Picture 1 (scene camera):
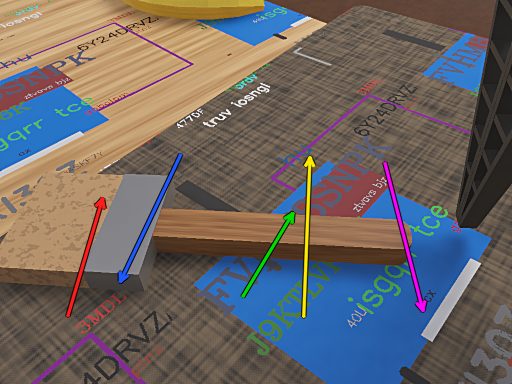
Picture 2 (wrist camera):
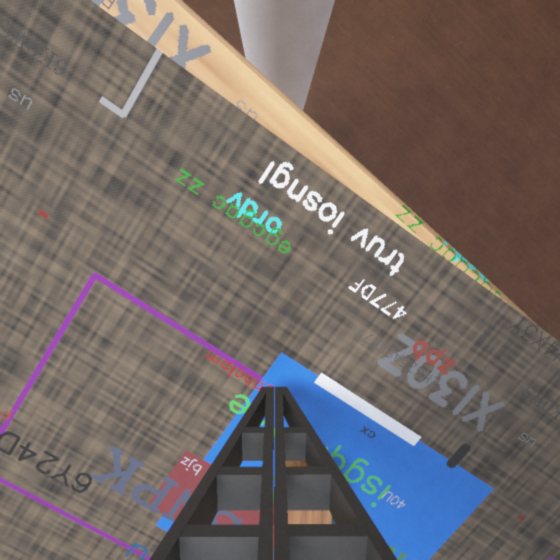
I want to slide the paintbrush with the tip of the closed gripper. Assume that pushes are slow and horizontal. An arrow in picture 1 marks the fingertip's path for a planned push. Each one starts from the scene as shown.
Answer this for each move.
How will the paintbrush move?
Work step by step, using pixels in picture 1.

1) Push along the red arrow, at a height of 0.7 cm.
Center of mass: (156, 229)
Path: (67, 315) to (102, 199)
Looking along the push, its line passes 3.1 cm left of the center of mass.
Pushing on the left turns it clockwise.
Answer: It slides, and turns clockwise by about 25° (seen from above).

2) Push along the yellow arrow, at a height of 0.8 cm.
Center of mass: (156, 229)
Path: (303, 316) to (310, 157)
Looking along the push, its line passes 7.4 cm right of the center of mass.
Pushing on the right turns it counterclockwise.
Answer: It slides, and turns counterclockwise by about 35° (seen from above).

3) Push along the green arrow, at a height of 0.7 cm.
Center of mass: (156, 229)
Path: (243, 296) to (292, 213)
Looking along the push, its line passes 5.7 cm right of the center of mass.
Pushing on the right turns it counterclockwise.
Answer: It slides, and turns counterclockwise by about 15° (seen from above).
